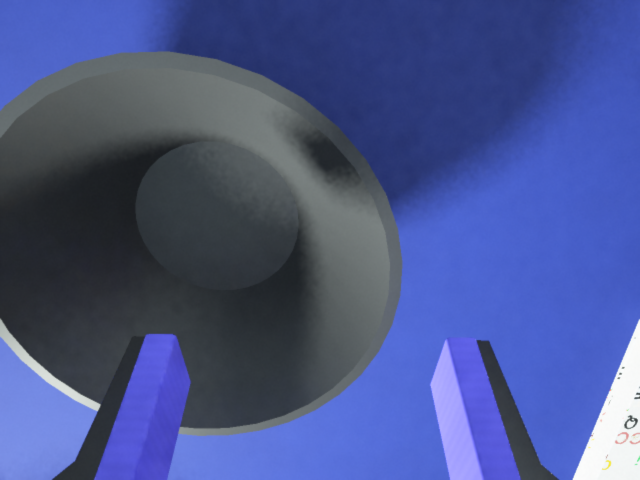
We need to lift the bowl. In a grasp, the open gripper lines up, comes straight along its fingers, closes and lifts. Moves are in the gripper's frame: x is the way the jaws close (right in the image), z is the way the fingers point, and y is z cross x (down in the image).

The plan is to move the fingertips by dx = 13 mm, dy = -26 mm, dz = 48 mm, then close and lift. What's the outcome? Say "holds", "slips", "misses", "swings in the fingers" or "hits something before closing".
swings in the fingers

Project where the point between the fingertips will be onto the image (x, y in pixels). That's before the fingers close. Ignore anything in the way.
(356, 179)

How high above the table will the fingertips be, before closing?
24 mm
